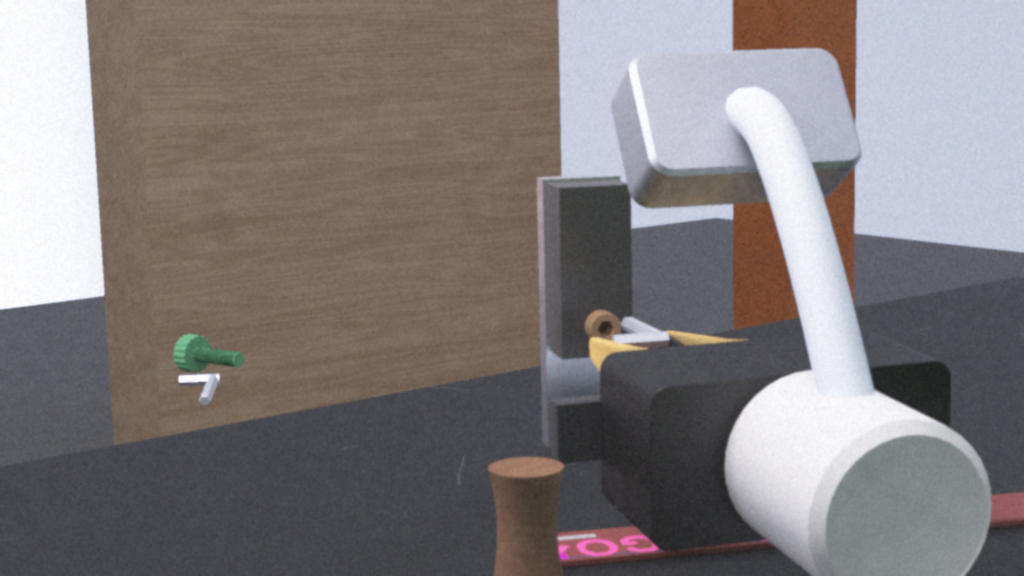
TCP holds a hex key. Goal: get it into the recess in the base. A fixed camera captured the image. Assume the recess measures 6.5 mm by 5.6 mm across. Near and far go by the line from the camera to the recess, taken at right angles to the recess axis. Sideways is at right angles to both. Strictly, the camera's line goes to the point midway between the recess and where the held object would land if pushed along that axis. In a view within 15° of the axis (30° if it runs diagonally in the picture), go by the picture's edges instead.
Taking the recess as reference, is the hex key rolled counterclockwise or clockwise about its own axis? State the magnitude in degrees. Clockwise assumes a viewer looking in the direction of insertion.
Counterclockwise, 1 degree
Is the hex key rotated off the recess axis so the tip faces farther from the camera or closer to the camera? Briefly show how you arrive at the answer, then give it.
Tip at [627, 323]
30 mm back along its center line: [647, 333]
If it were straight, that would be at [652, 338]
The difference has a component of 6.7 px closer to the camera
At about 2.61 px/mm, that's 6.7 / 2.61 = 2.6 mm
Its back end leans asin(2.6 / 30) = 5° that way, so its tip points farther from the camera
Final answer: Farther
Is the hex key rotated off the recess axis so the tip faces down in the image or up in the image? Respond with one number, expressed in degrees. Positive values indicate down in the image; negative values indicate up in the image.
1
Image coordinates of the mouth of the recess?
[606, 329]
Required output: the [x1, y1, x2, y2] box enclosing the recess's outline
[598, 322, 613, 336]
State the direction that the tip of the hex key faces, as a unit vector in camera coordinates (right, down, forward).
[-0.17, -0.10, 0.98]
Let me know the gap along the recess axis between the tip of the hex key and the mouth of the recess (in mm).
24.8 mm
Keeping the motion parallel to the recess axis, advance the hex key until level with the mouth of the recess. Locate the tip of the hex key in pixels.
[609, 312]
